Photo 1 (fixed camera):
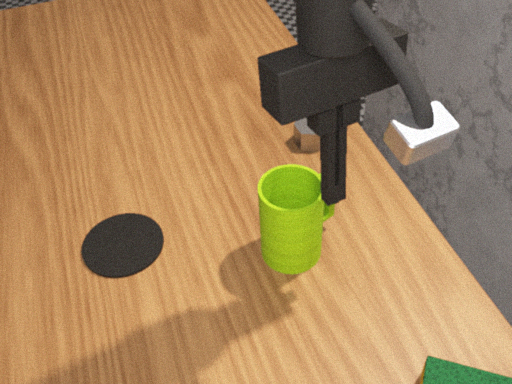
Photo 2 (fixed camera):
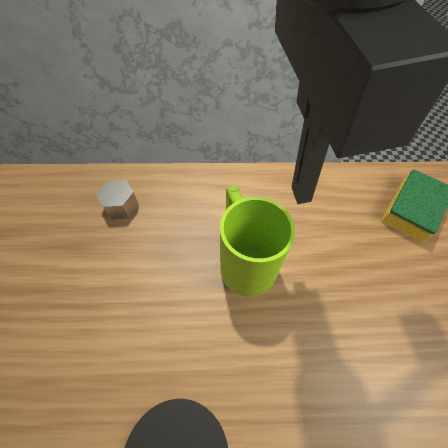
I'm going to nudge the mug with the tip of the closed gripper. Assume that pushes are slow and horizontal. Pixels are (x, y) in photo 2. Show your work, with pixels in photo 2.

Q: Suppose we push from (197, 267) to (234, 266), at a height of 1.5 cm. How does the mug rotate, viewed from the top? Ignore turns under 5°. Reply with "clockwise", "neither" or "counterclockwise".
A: Center of mass: (249, 248)
Looking along the push, its line passes 0.9 cm right of the center of mass.
Pushing on the right turns it counterclockwise.
Answer: counterclockwise
